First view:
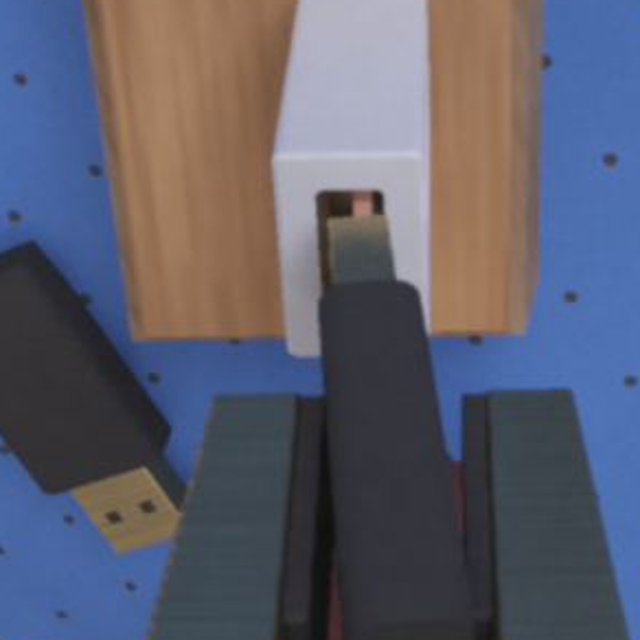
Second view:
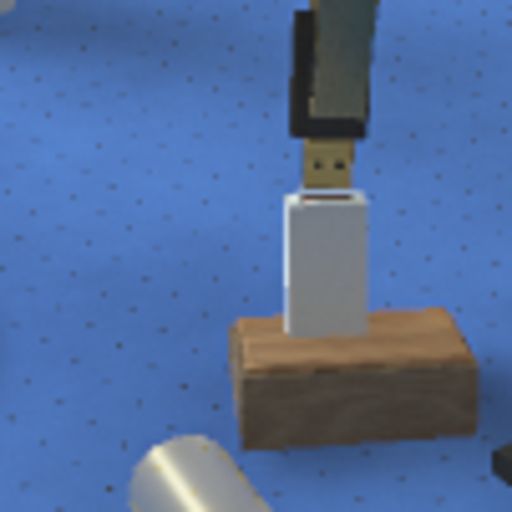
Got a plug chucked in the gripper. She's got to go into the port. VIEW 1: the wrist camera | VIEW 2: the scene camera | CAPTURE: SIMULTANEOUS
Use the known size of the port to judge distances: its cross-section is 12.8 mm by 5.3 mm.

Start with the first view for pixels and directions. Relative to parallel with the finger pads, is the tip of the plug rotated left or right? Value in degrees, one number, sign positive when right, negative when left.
-6.1
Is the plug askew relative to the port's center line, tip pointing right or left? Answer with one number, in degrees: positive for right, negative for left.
-6.4
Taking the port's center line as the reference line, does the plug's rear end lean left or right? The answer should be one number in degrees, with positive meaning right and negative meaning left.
+6.4
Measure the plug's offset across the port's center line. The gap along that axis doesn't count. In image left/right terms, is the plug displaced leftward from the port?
No
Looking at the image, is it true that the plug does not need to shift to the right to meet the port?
Yes
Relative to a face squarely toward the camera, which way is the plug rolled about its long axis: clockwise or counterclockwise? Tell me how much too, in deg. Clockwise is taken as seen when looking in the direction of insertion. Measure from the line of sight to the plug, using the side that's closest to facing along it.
3.2° clockwise
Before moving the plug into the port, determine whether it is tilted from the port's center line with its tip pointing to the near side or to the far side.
near side
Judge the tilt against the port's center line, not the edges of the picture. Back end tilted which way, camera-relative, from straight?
Away from the camera.
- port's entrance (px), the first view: [353, 260]
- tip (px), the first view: [360, 279]
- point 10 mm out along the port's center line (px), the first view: [347, 336]
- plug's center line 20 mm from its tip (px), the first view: [382, 458]
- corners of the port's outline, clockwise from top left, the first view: [314, 190], [384, 188], [389, 326], [323, 327]
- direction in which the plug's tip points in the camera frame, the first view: [-0.13, -0.58, 0.80]
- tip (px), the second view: [326, 187]
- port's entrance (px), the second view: [325, 197]
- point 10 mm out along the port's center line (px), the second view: [325, 156]
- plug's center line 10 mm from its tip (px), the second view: [328, 146]
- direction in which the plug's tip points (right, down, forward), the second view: [-0.05, 0.99, 0.11]
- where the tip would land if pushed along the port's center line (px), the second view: [326, 196]
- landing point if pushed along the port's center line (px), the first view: [361, 262]
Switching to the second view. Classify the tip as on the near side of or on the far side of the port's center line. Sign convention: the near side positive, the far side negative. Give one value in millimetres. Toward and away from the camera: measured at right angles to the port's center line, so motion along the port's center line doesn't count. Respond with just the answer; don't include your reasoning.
-1
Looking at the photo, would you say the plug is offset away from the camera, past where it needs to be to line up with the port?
Yes
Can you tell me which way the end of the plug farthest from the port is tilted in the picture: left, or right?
Right
